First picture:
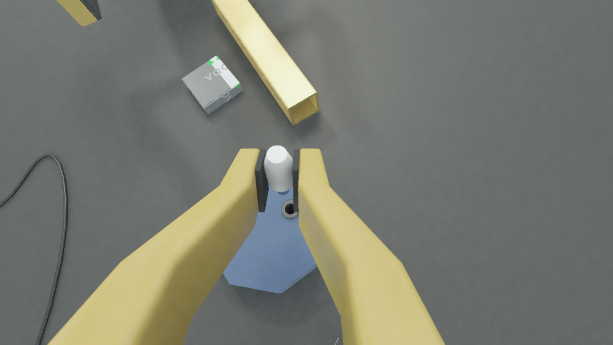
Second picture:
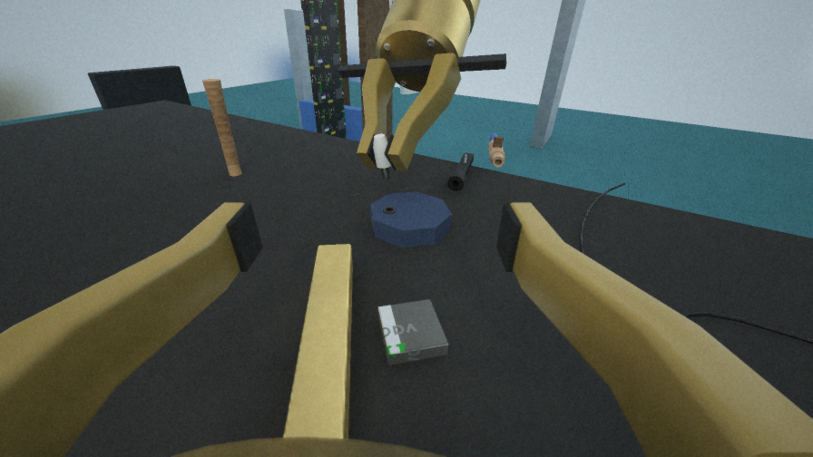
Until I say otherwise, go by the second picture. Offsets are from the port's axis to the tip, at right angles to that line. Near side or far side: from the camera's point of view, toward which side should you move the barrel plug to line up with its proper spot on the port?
Far side
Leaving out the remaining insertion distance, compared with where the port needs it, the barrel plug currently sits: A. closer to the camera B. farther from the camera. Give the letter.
A
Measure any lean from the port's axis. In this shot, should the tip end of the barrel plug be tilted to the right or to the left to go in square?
It should be tilted to the left.
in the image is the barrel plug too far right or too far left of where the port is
too far left
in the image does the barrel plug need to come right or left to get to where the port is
right
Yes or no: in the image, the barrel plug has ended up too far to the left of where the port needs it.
Yes
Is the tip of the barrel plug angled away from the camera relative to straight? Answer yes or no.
yes
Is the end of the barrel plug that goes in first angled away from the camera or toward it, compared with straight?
away
